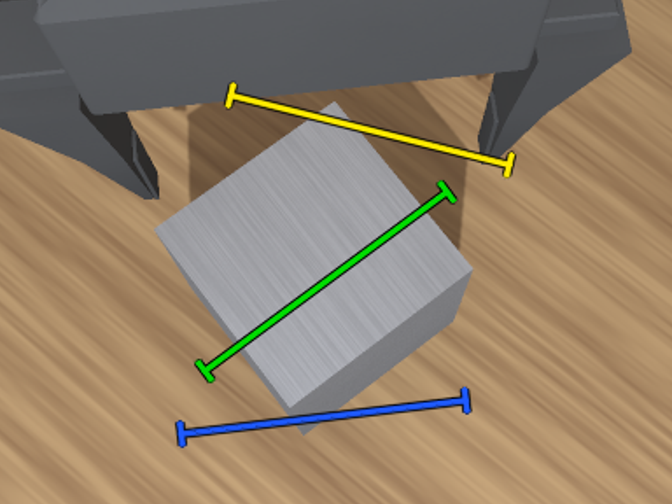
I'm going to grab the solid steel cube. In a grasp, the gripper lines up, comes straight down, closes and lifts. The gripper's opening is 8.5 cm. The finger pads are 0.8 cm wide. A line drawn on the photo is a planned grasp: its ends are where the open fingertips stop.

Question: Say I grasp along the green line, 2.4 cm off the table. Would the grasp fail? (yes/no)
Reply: no
